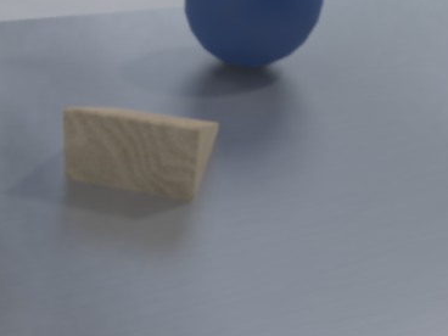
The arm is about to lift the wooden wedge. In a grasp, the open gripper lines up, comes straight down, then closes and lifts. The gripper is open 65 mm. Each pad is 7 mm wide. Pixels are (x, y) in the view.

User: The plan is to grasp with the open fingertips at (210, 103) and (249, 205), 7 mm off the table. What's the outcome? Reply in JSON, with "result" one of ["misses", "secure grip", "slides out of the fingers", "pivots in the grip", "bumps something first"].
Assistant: {"result": "slides out of the fingers"}
